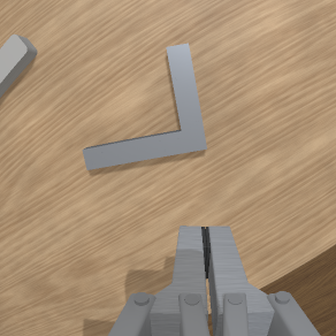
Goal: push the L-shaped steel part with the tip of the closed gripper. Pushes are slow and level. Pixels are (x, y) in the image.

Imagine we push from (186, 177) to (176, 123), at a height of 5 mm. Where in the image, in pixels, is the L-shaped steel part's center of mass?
(160, 123)

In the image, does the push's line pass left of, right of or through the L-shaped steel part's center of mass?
Right of it

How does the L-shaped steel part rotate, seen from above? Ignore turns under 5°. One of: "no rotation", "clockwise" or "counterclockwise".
counterclockwise
